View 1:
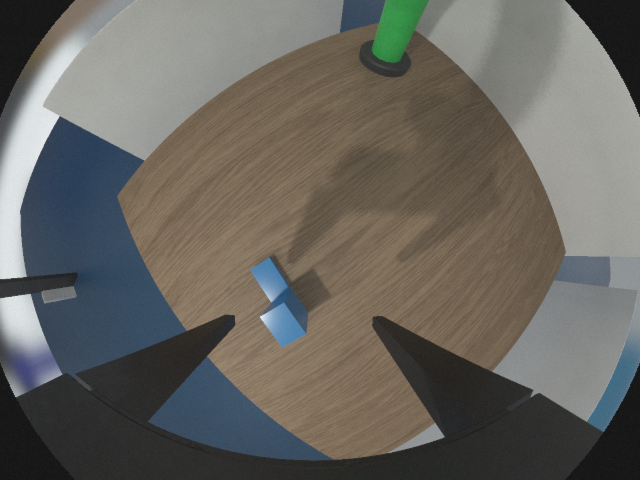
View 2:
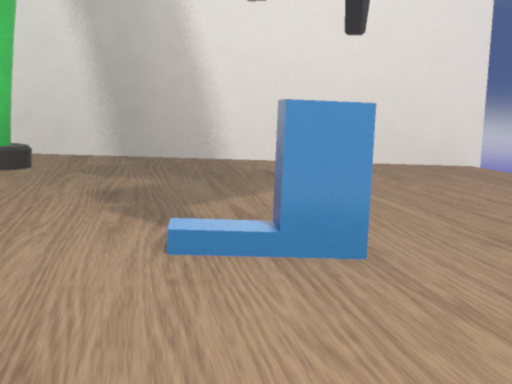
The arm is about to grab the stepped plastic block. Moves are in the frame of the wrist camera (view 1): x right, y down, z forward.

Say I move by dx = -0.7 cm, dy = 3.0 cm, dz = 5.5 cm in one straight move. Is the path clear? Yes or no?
Yes

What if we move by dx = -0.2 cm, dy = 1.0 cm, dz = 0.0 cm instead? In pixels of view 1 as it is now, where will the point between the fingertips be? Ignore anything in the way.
[299, 335]

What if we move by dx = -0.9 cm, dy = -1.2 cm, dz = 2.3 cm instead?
[293, 299]
